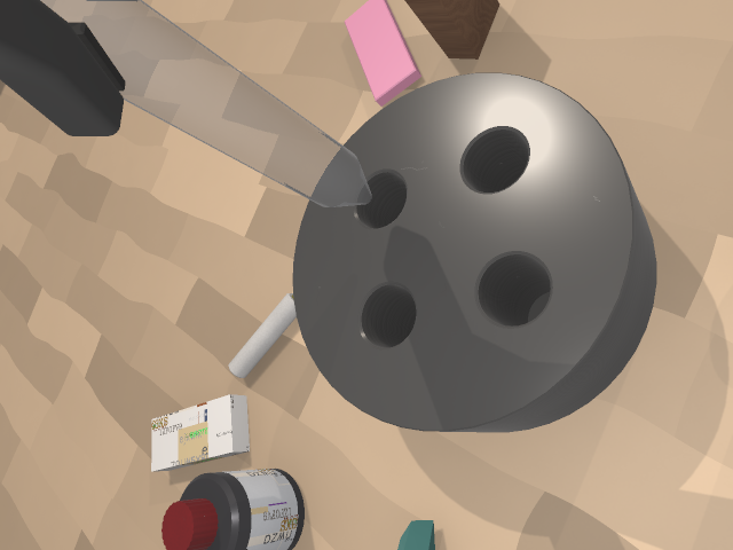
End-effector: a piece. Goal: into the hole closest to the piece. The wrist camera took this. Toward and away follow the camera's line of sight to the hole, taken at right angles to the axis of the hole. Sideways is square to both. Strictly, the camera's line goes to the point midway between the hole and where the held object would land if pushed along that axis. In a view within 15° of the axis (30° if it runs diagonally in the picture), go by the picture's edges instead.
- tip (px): (365, 197)
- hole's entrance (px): (379, 199)
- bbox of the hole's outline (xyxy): [355, 171, 405, 227]
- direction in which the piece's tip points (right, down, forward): [0.56, 0.23, 0.80]
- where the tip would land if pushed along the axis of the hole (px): (387, 211)
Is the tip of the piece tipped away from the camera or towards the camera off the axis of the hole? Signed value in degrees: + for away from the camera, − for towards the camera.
0.5
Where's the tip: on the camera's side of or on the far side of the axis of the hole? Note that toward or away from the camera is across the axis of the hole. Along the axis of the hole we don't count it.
camera's side
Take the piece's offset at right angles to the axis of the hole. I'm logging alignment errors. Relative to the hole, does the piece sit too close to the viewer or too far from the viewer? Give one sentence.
It sits too close to the viewer.
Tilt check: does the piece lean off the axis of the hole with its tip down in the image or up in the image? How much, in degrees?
up, 0.5°
